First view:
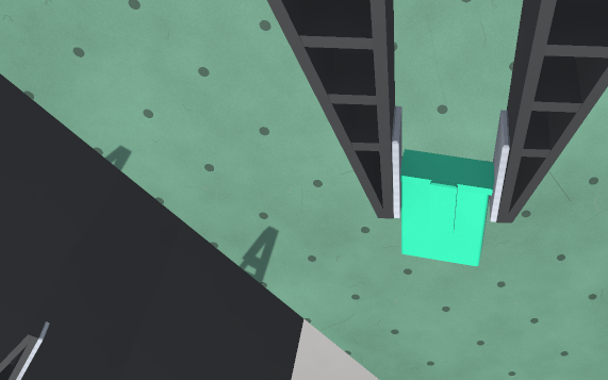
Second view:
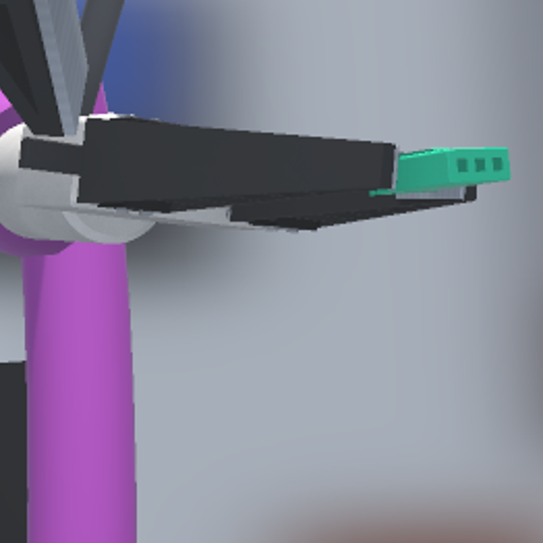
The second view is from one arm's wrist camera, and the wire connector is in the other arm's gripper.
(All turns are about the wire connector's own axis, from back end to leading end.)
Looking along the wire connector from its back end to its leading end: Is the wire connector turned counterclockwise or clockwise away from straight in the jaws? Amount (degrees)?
9.2° clockwise
